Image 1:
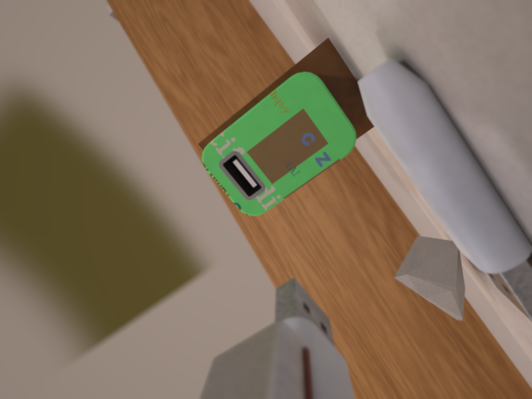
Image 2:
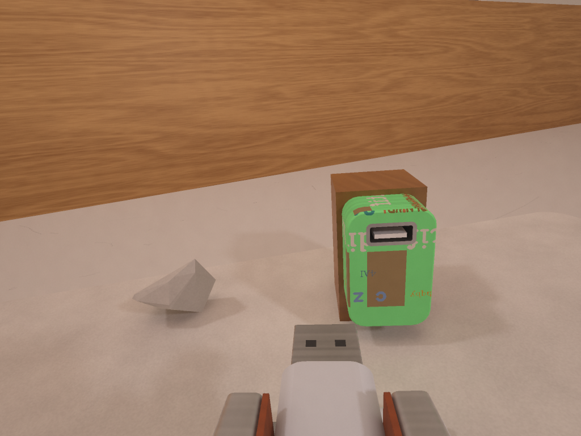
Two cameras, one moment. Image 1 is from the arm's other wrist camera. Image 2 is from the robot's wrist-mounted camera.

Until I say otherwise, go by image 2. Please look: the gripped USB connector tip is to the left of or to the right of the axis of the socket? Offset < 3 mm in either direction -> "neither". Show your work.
Leading end at [325, 333], socket at [391, 234]
Gap along the axis ≈ 39.2 mm
Pushed straight in, it lands at [319, 250]
Its miss has a component of 72.9 px to the left
Scale that way ≈ 3.35 px/mm
Offset = 72.9 / 3.35 = 21.8 mm
Final answer: Left
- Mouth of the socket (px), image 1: [242, 176]
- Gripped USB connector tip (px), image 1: [303, 303]
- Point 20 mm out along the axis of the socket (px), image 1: [231, 199]
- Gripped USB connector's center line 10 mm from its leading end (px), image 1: [306, 341]
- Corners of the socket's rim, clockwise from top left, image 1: [222, 164], [235, 154], [262, 187], [249, 197]
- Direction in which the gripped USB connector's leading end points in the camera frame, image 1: [0.05, -0.35, 0.94]
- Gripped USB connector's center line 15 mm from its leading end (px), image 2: [327, 395]
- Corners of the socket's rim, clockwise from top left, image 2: [370, 227], [413, 225], [412, 240], [369, 242]
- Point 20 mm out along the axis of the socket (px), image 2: [409, 265]
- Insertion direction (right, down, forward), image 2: [0.06, -0.34, 0.94]
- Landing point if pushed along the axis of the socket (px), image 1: [297, 222]
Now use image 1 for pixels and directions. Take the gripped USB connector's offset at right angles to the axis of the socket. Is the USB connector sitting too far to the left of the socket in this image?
No
